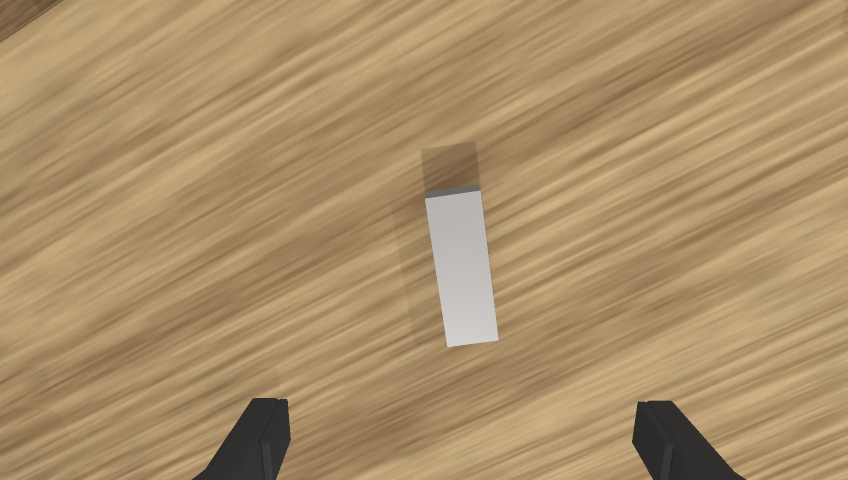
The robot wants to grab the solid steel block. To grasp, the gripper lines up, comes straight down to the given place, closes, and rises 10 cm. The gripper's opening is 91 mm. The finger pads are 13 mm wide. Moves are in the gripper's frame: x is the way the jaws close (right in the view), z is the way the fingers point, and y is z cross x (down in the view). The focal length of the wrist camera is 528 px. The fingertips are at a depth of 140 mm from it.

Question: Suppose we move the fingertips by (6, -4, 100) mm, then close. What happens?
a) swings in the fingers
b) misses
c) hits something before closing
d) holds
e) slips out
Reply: d
